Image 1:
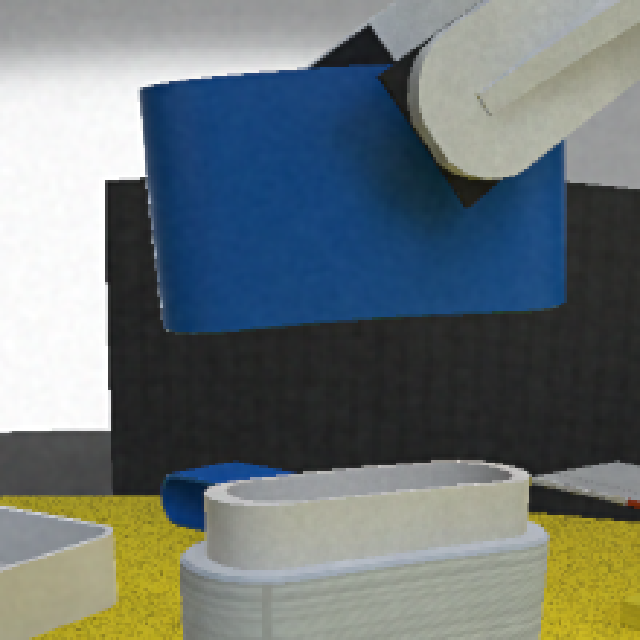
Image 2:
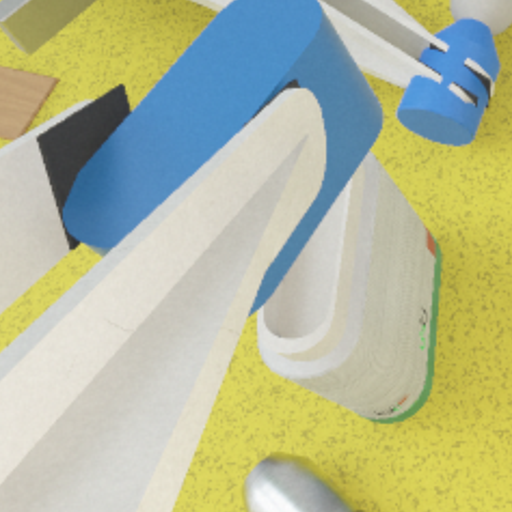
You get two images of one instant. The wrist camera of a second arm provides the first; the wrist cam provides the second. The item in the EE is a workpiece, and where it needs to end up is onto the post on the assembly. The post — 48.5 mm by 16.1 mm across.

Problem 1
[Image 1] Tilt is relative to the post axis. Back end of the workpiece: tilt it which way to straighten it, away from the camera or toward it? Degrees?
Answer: Away from the camera, 7.5°
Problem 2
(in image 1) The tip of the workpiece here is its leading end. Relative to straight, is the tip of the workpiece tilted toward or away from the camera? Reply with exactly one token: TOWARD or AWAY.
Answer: AWAY
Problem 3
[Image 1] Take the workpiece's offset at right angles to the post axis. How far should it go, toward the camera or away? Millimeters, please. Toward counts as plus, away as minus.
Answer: +3.4 mm
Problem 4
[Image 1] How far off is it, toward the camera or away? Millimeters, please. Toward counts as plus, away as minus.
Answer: -3.4 mm
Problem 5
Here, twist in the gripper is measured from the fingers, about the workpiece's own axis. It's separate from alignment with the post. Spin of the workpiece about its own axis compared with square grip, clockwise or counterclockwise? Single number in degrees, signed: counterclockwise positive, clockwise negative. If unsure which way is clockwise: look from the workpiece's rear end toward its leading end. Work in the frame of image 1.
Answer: -24.8
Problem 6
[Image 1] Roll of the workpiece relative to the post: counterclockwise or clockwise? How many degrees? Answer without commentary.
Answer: clockwise, 24.5 degrees
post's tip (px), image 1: (376, 479)
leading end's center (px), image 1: (365, 306)
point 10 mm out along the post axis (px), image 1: (378, 407)
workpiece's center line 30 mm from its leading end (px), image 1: (353, 87)
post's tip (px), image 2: (307, 238)
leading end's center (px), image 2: (284, 197)
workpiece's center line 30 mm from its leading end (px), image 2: (207, 110)
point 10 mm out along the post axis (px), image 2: (290, 222)
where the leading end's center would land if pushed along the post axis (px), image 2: (325, 236)
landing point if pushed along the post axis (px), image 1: (361, 474)
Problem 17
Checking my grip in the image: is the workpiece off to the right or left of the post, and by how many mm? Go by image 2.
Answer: Right, 4.0 mm
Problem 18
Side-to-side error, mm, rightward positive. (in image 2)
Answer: 4.0 mm
